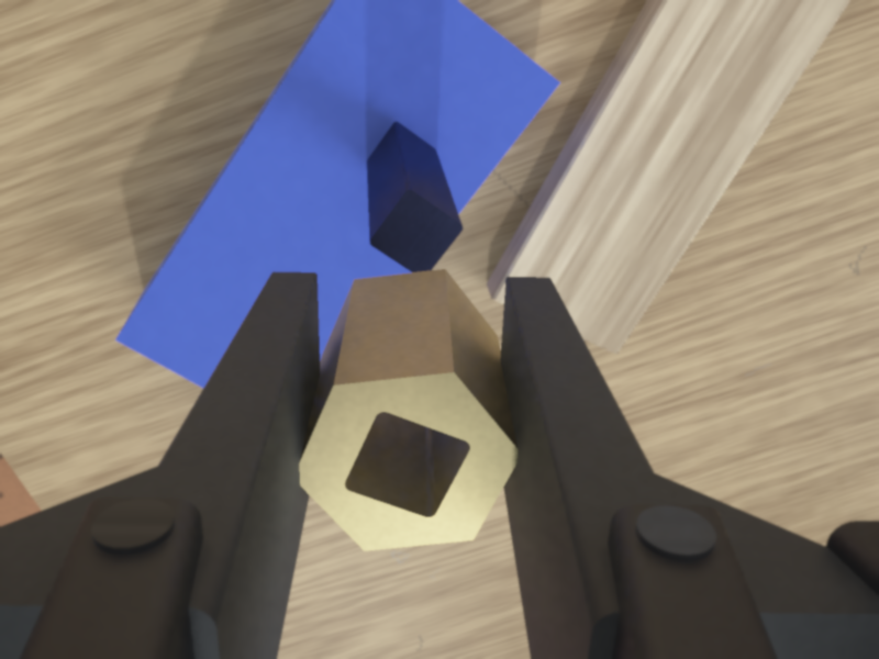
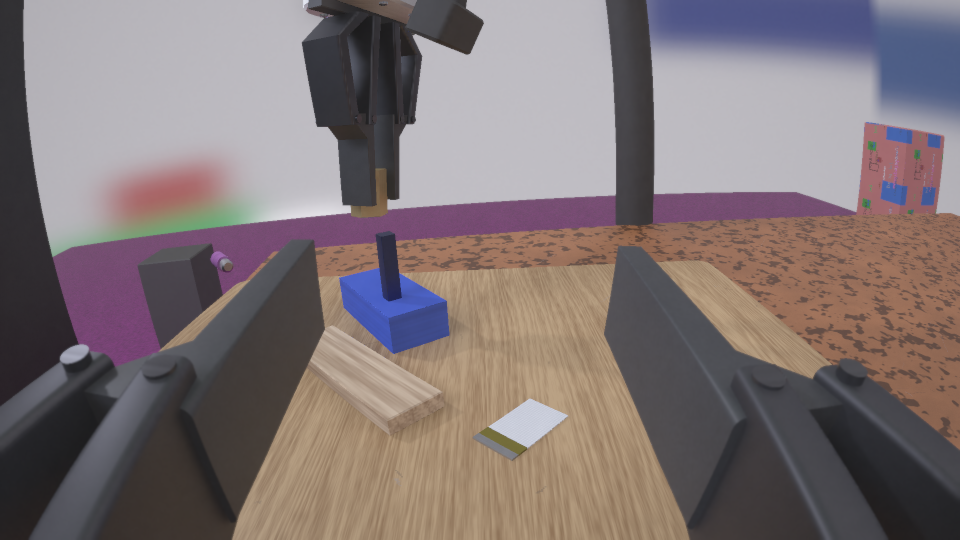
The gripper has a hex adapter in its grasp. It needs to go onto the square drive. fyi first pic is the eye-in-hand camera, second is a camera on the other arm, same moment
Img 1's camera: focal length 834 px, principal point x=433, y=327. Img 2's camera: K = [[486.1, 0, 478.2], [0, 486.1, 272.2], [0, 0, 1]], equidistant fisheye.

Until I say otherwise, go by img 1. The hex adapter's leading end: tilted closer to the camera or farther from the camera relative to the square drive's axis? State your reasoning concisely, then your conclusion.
If it were straight, the hex adapter would be seen about 27° from end-on
It's seen about 26° from end-on
Its rear end leans 27 - 26 = 1° closer to the camera, so its leading end points farther from the camera
Answer: farther
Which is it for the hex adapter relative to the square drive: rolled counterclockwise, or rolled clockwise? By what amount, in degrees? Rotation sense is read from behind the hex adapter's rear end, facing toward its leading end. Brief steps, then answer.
Across its leading end, its midline runs from x=337, y=316 to x=478, y=370
Matched to the square drive, that would run from x=346, y=302 to x=470, y=383
So it's rolled about 13° counterclockwise
Answer: 13° counterclockwise
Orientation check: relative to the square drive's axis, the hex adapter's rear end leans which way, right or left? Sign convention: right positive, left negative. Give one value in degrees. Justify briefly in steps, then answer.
Leading end at x=409, y=344
20 mm back along its center line: x=407, y=425
If it were straight, that would be at x=420, y=428
The difference has a component of 11.5 px left
At about 9.33 px/mm, that's 11.5 / 9.33 = 1.2 mm
Its rear end leans asin(1.2 / 20) = 3° that way, so its leading end points right
Answer: -3
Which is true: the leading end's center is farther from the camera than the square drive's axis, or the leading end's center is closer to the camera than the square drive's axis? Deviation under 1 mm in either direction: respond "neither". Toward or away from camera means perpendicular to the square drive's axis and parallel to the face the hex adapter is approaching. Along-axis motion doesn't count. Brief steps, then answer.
Img 1: leading end at x=409, y=344, square drive at x=416, y=235
Img 2: leading end at x=369, y=214, square drive at x=385, y=233
Let g be the gap along the axis, d the offset away from img 1's camera, and s the offset to the right in img 1
s ≈ -3.1 mm
In img 1 it looks 13.6 mm out along the axis: 0.34 g + 0.94 d + 0.04 s = 13.6
In img 2 it looks 12.6 mm out along the axis: 0.97 g + 0.1 d - 0.22 s = 12.6
Solving: g = 11.2 mm, d = 10.5 mm
Answer: farther
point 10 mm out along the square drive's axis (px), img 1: x=421, y=262
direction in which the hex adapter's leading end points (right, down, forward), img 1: [-0.02, -0.42, 0.91]
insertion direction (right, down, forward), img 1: [-0.08, -0.44, 0.90]
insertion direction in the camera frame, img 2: [0.05, 0.94, 0.34]
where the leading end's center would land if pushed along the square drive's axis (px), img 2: x=371, y=232
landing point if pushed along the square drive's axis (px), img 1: x=405, y=307
